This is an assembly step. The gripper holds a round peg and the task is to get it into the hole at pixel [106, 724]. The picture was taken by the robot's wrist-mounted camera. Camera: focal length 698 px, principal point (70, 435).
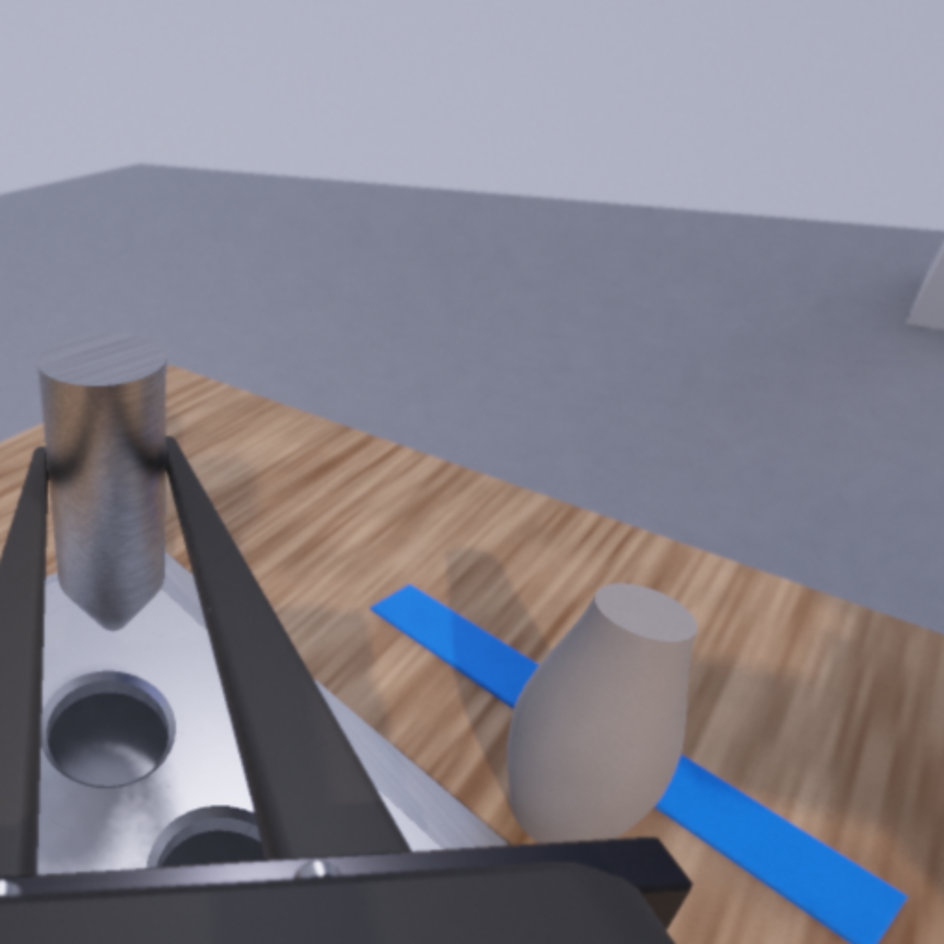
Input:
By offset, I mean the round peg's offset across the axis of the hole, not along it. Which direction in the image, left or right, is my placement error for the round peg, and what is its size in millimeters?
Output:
Right, 3.9 mm
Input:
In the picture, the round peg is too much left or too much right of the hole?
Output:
Too much right
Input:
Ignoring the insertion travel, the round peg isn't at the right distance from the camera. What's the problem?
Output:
It's too far from the camera.
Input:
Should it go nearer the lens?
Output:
Yes
